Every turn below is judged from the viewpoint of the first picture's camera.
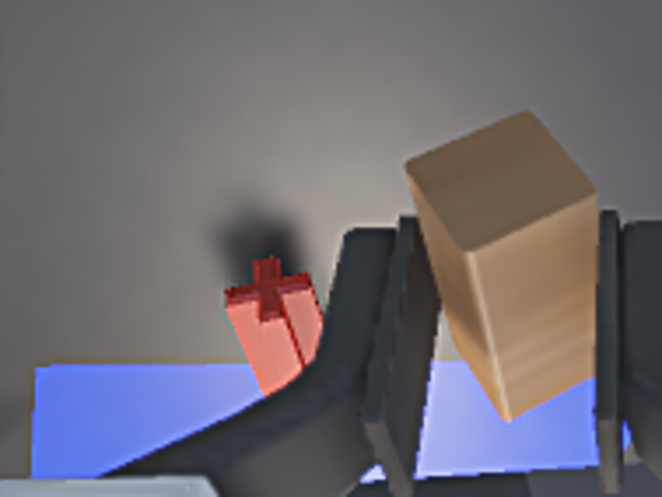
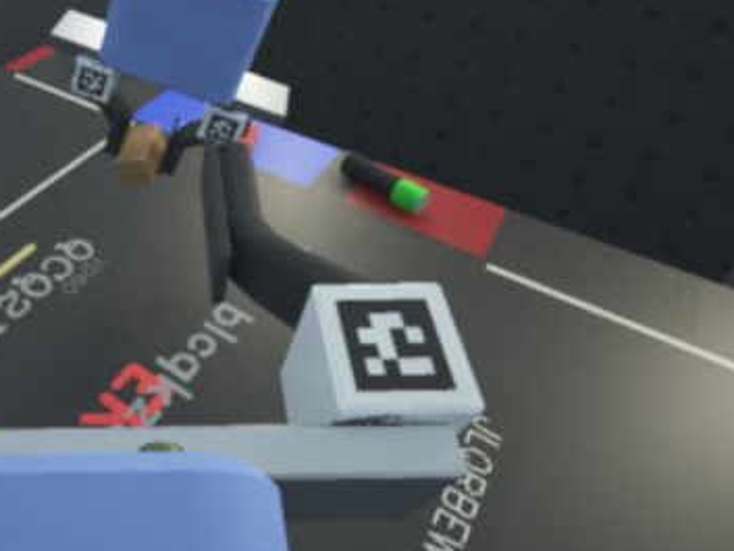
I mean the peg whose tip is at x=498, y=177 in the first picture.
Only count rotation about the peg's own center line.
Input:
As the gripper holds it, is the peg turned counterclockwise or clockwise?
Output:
Counterclockwise
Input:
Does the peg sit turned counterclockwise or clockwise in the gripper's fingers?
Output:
Counterclockwise
